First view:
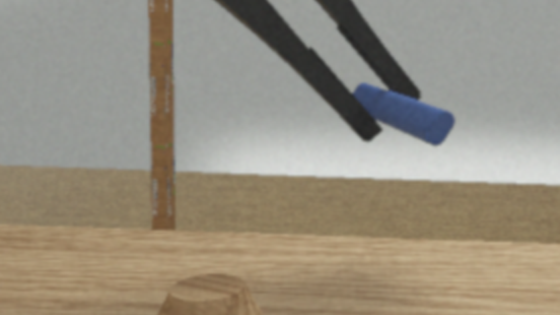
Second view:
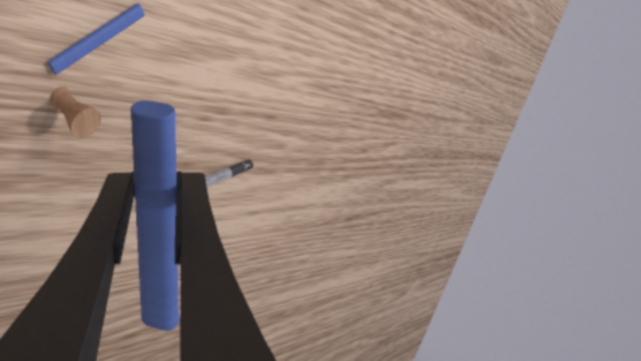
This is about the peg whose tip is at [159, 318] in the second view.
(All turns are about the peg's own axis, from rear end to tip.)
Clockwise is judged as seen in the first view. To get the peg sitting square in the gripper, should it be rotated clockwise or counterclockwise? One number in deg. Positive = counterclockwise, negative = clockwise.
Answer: -17
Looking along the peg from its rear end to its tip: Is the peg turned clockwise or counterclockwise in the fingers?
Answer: clockwise
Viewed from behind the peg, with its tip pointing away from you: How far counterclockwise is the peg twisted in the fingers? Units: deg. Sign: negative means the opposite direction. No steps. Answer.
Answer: -17
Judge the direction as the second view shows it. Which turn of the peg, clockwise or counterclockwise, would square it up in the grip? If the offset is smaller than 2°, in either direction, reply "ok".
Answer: counterclockwise
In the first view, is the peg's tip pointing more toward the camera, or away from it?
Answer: toward
